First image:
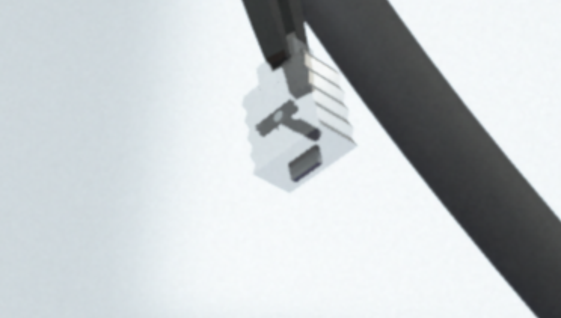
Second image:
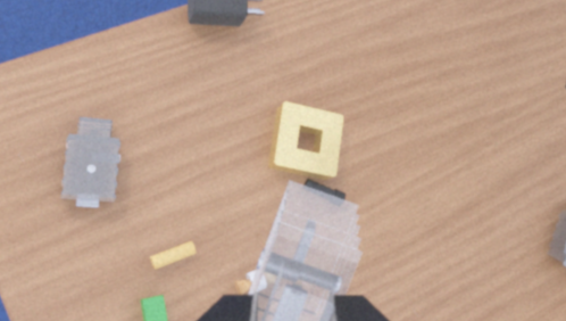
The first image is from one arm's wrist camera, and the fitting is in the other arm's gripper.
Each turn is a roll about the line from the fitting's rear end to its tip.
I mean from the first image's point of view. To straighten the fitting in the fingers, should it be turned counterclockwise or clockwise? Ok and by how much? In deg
Clockwise, 19°
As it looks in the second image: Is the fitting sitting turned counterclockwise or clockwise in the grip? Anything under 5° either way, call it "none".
Clockwise
